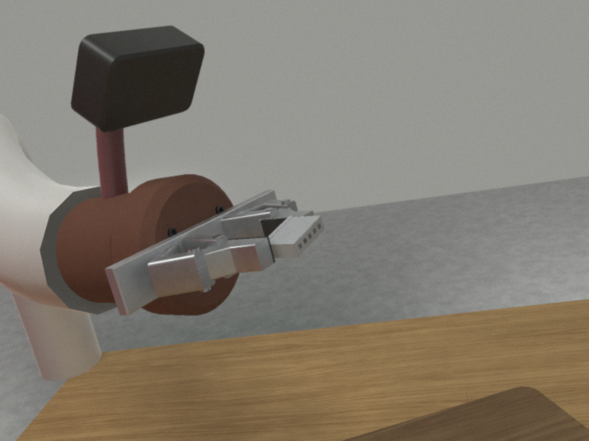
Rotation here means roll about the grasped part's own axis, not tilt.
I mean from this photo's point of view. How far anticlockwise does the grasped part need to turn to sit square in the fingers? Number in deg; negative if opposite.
-11
